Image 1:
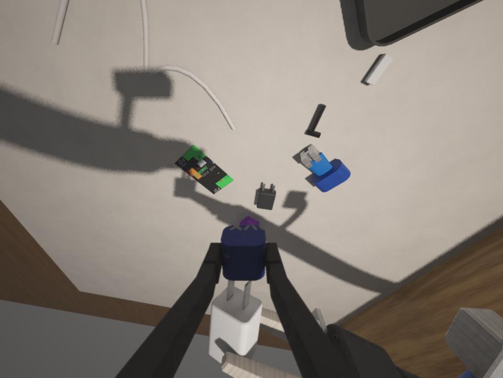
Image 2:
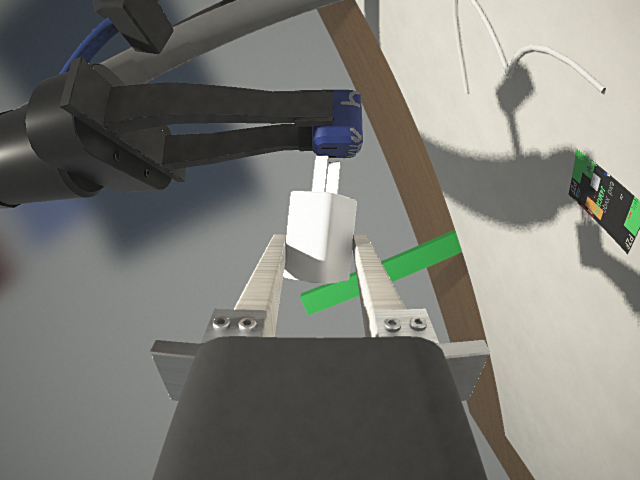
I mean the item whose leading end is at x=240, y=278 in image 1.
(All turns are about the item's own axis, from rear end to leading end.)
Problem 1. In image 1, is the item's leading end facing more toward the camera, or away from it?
toward

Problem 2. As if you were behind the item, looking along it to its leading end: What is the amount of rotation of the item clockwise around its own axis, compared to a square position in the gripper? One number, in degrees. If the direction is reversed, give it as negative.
-31
